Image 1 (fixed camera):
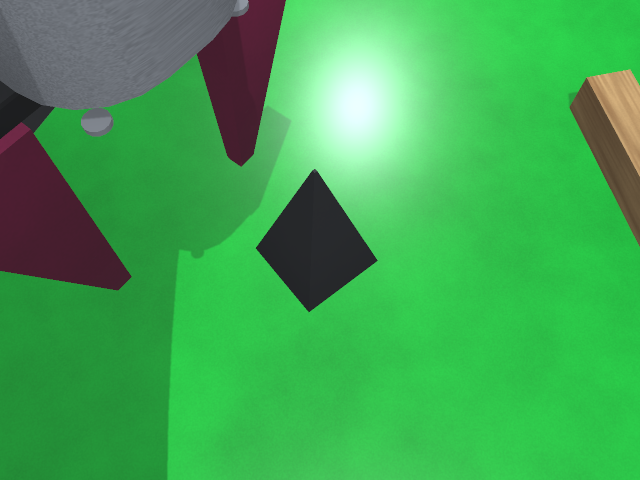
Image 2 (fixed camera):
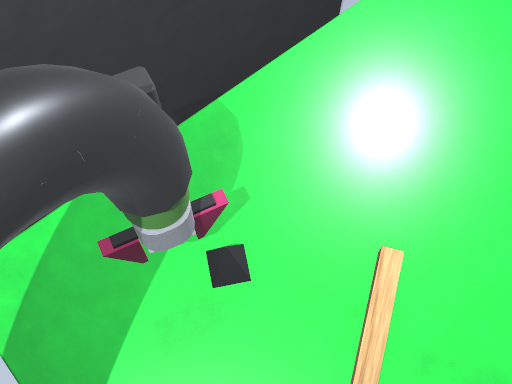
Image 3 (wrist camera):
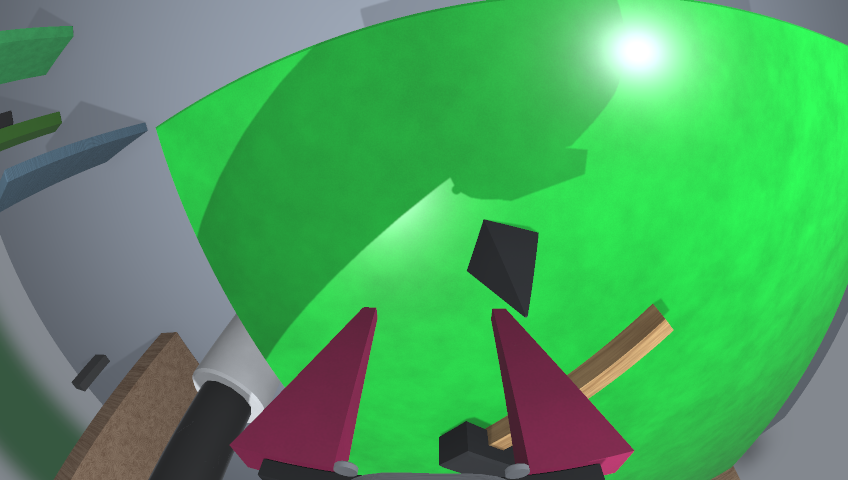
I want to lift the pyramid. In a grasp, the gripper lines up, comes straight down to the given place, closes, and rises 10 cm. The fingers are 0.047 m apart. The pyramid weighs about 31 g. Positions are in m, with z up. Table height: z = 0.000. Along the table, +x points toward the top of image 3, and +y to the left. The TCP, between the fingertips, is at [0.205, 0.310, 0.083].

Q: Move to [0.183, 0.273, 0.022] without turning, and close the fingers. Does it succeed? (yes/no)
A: yes
